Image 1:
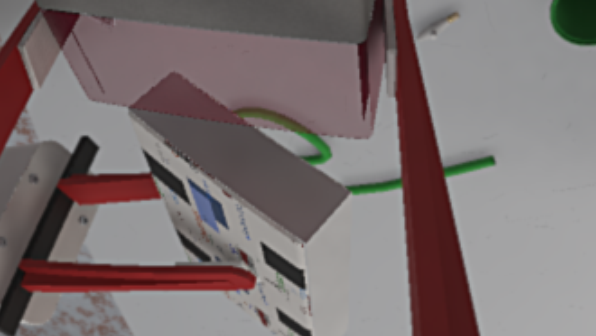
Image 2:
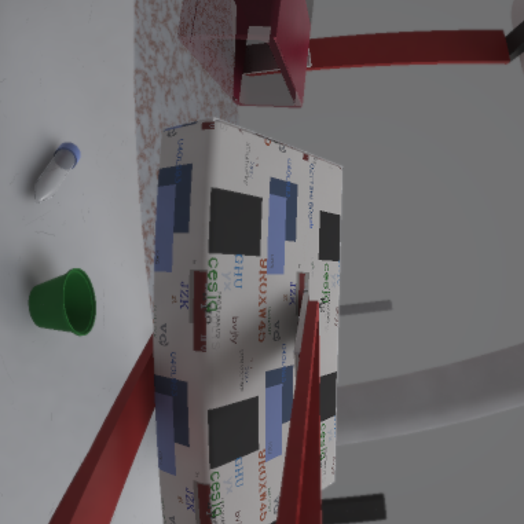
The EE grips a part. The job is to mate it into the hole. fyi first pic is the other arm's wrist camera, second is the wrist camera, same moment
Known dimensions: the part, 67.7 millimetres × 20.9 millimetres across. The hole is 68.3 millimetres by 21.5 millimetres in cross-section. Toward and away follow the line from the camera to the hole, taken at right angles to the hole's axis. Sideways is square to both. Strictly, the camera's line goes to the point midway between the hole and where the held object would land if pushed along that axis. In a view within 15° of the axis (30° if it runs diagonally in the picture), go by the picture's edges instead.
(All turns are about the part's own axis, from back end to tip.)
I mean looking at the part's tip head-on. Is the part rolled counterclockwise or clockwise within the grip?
clockwise
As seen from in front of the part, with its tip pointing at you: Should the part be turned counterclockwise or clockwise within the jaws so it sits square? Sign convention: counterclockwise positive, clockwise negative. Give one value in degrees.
+27
